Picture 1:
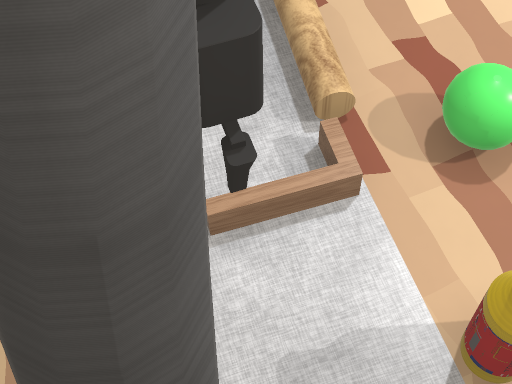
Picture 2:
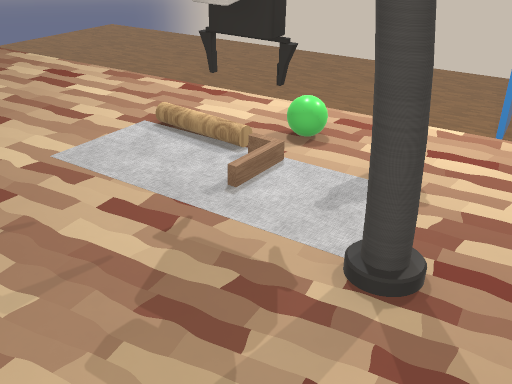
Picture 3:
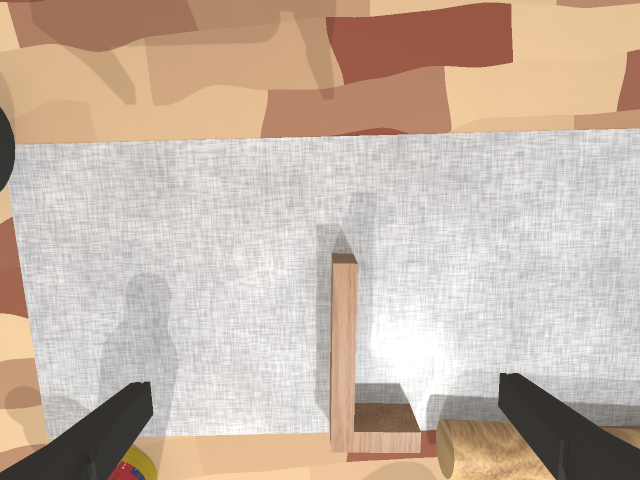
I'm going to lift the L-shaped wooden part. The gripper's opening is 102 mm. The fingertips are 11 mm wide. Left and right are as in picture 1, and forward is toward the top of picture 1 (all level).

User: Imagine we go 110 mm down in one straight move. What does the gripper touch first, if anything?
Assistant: Nothing
